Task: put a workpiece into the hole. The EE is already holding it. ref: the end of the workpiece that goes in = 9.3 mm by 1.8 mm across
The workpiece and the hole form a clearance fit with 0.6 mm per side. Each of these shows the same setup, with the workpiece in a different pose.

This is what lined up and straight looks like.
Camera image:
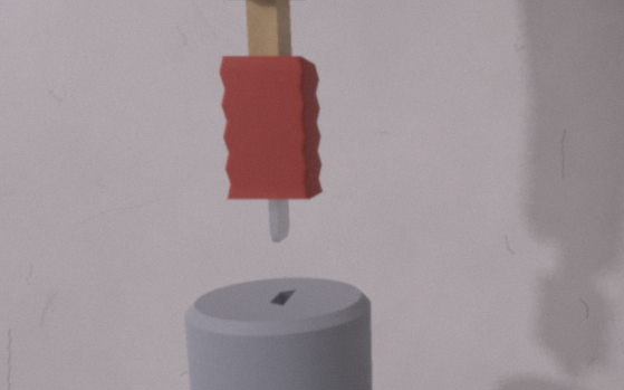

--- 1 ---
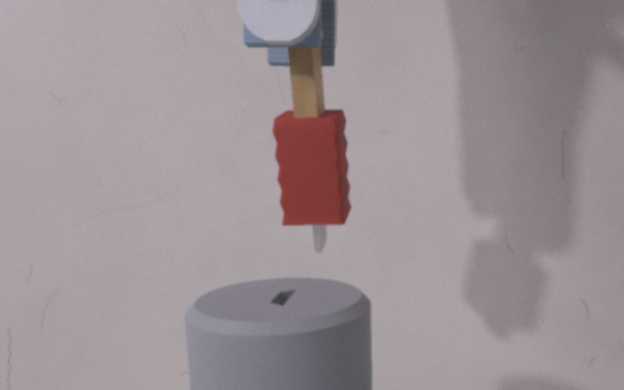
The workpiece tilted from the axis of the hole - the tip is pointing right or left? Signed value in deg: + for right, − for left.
3
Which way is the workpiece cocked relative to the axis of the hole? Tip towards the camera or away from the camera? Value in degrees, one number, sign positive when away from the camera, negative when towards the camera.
10
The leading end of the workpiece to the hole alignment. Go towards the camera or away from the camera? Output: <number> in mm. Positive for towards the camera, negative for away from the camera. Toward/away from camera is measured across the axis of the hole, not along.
32.3

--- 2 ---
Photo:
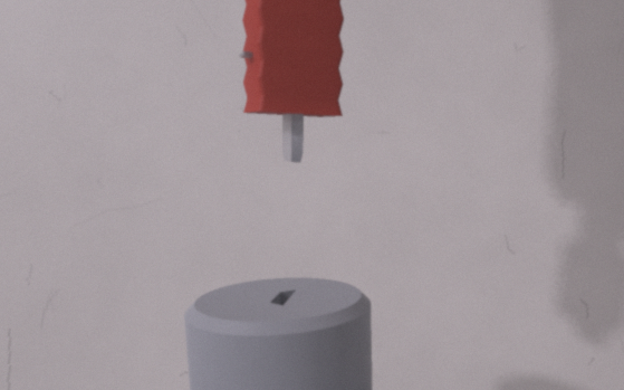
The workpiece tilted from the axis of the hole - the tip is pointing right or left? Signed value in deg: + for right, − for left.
-2
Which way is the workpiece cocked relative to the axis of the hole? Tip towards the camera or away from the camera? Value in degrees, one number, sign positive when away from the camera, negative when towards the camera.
0
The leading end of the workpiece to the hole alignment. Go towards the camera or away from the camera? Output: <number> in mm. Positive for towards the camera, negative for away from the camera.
-2.8

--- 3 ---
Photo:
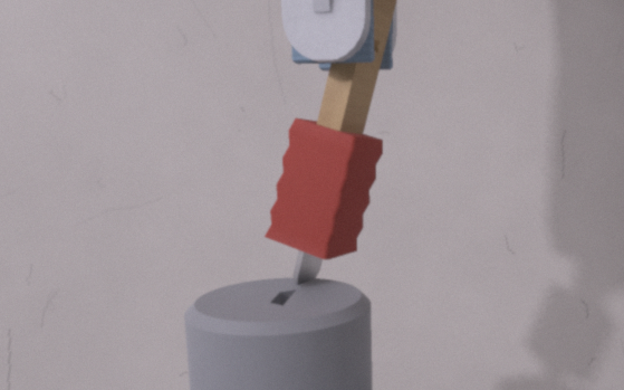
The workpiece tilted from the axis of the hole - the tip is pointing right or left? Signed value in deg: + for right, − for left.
-15
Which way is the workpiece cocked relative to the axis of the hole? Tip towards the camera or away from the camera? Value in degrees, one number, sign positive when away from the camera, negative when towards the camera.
6
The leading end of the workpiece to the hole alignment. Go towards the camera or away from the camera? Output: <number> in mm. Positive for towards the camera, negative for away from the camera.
9.9

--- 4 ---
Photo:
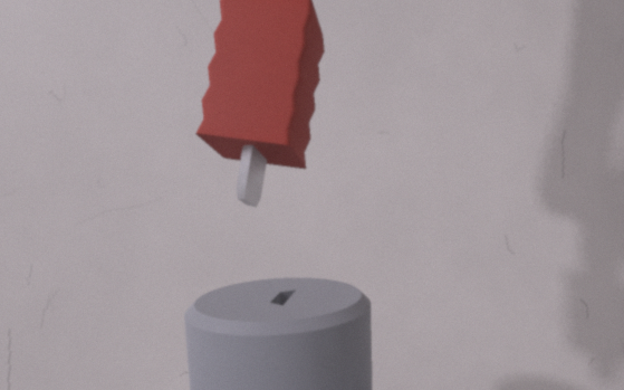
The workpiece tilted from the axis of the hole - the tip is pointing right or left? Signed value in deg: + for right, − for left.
-12
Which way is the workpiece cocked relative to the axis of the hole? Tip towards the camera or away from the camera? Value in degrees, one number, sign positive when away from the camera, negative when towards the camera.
-15
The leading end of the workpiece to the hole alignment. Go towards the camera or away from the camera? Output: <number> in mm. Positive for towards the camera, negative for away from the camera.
-14.9

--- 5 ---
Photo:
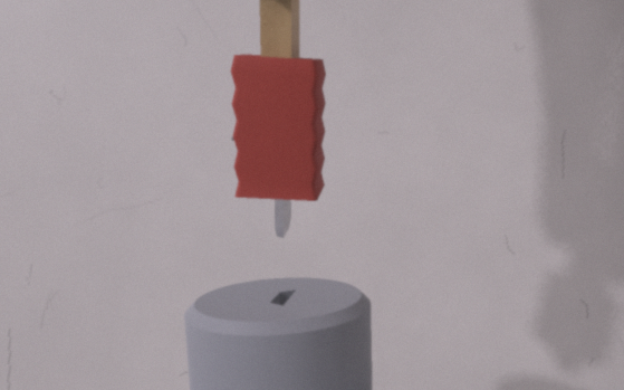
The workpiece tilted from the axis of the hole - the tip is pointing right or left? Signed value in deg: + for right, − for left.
-2
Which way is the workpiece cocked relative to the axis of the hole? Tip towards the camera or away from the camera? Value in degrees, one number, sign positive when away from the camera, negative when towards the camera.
8
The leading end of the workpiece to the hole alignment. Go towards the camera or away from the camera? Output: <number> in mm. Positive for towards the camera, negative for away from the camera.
2.8

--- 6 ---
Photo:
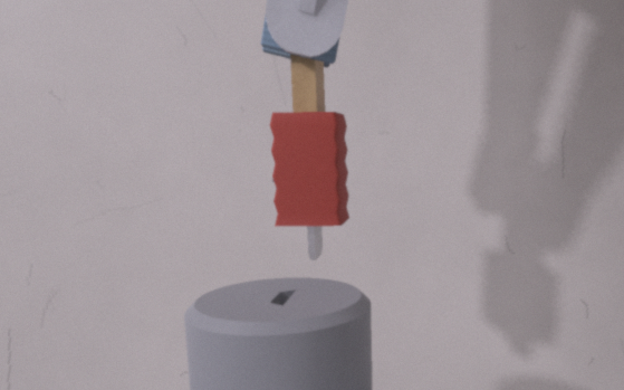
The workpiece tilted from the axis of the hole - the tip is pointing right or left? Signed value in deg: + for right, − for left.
0
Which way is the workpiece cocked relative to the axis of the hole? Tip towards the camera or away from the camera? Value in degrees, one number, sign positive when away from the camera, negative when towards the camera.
-1
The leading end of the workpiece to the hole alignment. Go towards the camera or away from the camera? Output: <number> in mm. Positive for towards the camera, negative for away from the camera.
22.9

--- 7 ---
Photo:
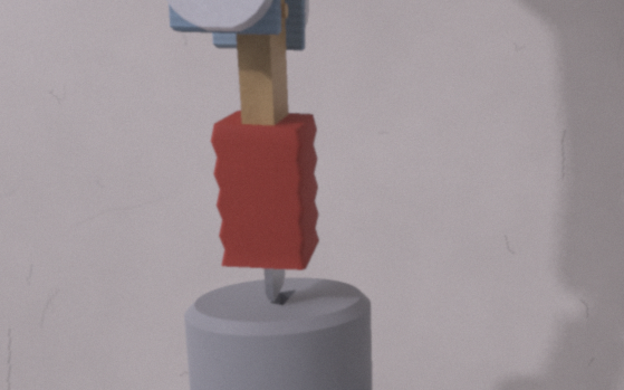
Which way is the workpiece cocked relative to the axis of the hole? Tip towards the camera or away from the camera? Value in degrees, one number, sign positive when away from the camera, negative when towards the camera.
12
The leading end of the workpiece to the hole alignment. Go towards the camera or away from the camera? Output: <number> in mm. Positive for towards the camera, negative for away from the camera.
-2.5
